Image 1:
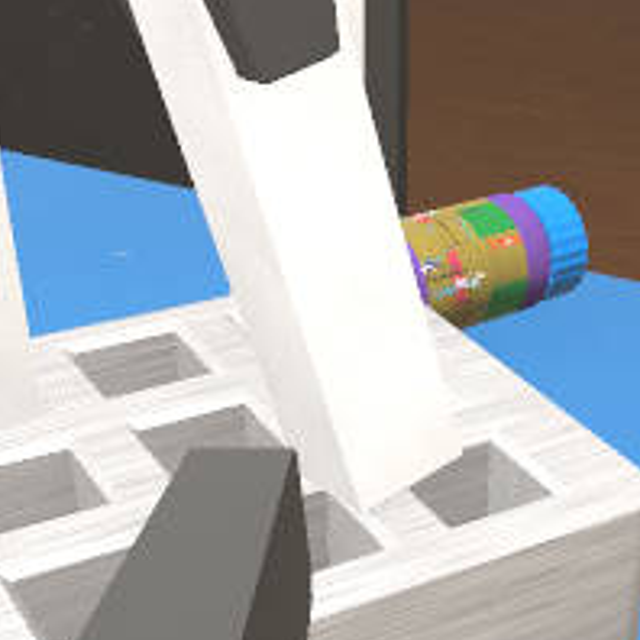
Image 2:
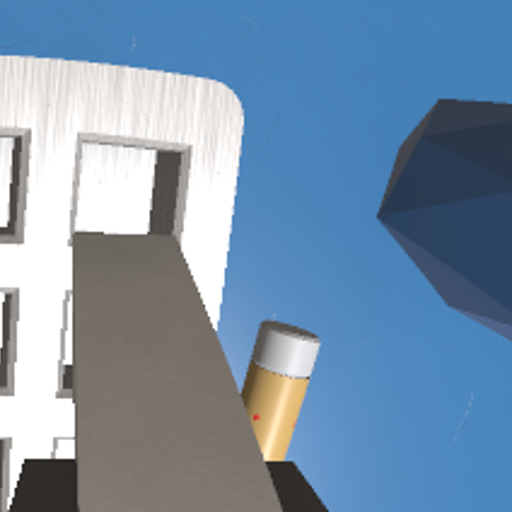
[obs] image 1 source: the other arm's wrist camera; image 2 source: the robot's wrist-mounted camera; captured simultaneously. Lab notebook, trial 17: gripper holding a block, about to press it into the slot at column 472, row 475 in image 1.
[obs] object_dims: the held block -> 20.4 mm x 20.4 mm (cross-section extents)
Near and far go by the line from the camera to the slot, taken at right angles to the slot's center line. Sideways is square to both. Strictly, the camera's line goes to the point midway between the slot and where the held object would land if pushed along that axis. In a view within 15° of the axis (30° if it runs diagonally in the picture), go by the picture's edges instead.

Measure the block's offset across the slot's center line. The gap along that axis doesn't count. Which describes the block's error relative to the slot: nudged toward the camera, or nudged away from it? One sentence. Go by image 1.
It's nudged toward the camera.

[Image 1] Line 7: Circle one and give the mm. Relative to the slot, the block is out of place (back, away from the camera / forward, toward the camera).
Forward, toward the camera, 8 mm

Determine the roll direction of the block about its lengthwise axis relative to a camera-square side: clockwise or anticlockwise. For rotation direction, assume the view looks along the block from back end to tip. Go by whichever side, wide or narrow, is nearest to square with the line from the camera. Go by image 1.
anticlockwise

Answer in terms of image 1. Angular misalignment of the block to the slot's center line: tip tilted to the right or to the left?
right

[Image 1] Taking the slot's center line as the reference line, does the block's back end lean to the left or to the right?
left

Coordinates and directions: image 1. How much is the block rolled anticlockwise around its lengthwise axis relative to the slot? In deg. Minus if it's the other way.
6

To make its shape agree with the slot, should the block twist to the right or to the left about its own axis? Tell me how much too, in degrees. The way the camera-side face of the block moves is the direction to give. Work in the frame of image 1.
left, 6 degrees
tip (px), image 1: (379, 467)
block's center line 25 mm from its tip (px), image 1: (338, 333)
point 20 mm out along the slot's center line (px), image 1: (476, 372)
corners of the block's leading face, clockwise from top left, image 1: (302, 476), (393, 424), (459, 457), (364, 514)
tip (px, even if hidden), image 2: (122, 280)
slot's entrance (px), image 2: (130, 194)
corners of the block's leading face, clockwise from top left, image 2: (74, 234), (172, 236), (166, 323), (74, 322)
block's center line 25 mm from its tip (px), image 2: (131, 333)
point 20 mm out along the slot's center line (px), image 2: (157, 201)
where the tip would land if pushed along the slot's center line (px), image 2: (115, 275)
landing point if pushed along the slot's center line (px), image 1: (380, 497)

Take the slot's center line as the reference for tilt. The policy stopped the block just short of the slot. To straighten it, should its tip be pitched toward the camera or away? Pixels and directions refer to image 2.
Its tip should be pitched toward the camera.

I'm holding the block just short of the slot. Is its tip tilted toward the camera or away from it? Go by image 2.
Away from the camera.

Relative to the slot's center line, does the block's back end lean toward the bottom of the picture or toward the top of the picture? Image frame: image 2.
down

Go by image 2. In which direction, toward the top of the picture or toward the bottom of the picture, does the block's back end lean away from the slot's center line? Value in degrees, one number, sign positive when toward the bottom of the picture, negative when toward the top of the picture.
14
